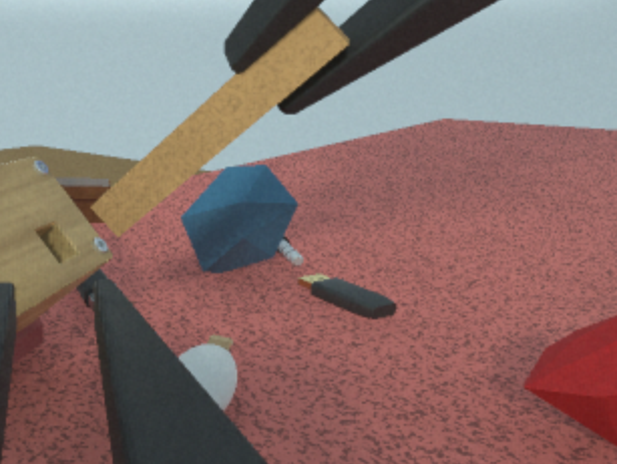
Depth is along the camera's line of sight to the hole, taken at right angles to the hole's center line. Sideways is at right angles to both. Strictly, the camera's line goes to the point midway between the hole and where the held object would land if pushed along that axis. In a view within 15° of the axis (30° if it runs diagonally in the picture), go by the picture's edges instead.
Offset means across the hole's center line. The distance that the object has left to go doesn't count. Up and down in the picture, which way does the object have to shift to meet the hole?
Up

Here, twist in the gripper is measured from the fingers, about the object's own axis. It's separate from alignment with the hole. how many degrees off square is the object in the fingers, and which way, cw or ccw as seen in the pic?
30.6° cw

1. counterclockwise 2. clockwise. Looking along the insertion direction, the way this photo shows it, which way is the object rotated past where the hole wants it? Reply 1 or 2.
1
